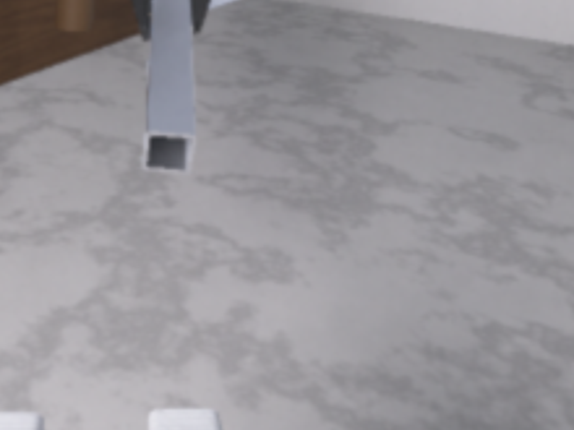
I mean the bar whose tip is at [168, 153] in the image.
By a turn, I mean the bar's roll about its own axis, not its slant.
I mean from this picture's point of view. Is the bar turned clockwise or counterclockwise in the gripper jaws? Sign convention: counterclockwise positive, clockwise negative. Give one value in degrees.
-15
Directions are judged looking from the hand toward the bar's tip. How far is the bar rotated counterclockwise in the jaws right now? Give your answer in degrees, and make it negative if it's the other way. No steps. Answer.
15
